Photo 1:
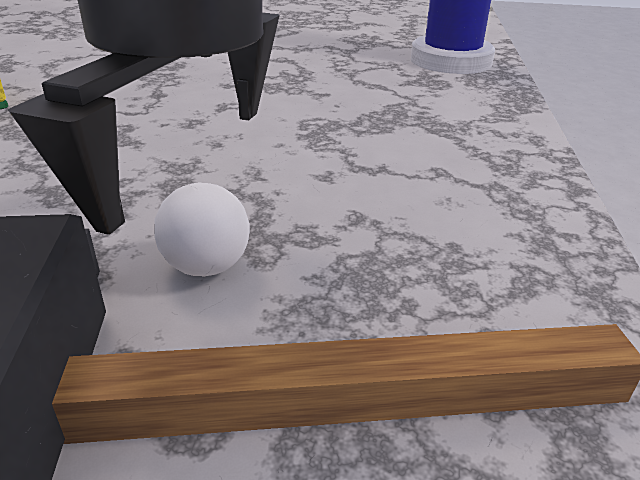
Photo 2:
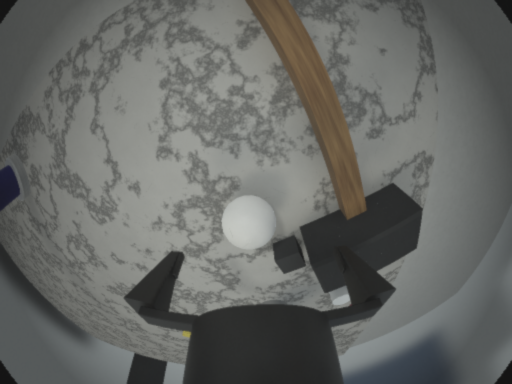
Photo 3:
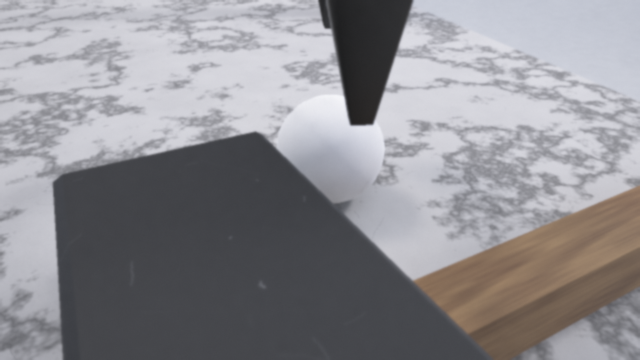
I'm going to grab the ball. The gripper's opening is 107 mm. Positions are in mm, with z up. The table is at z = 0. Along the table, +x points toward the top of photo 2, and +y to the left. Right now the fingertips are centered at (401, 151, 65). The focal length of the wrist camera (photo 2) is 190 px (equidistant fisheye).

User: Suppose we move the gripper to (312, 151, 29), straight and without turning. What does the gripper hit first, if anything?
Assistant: The mallet

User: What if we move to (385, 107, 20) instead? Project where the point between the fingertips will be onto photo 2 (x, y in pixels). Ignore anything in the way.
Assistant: (303, 229)

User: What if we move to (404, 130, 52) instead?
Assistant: (287, 238)

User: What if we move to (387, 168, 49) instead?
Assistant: (235, 251)

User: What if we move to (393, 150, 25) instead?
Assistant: (258, 227)

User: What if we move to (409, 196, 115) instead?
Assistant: (170, 310)

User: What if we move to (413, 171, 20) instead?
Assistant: (233, 204)
